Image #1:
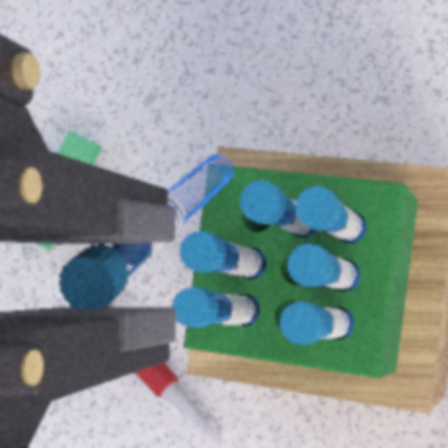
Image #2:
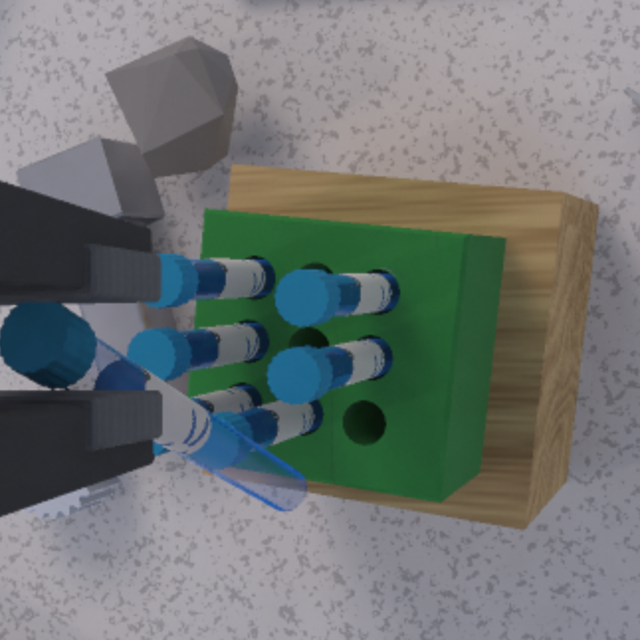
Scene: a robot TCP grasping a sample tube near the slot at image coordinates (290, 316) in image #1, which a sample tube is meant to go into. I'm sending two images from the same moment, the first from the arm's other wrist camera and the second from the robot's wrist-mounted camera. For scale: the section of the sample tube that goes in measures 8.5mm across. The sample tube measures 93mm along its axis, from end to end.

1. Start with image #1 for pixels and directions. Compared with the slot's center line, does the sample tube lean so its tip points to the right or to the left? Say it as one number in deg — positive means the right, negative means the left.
-2

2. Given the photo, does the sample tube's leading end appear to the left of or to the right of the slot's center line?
left

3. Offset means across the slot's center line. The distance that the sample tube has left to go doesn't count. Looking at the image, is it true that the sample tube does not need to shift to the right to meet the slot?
No

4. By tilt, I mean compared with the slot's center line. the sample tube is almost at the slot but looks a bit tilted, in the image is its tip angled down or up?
its tip is angled up.

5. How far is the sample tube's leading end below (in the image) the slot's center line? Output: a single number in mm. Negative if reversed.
-39

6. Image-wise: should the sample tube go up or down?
Down
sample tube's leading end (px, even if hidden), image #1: x=218, y=168
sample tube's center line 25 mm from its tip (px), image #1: x=193, y=191
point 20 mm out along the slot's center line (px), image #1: x=274, y=315
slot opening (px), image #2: x=315, y=284
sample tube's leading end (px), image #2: x=287, y=490
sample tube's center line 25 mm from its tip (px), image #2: x=237, y=459
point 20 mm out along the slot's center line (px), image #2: x=285, y=286
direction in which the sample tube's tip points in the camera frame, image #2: [0.37, 0.33, 0.87]
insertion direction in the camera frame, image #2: [0.35, -0.04, 0.94]
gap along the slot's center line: 46 mm
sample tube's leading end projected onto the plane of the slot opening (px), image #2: x=357, y=457
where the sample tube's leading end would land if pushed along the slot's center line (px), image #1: x=263, y=191
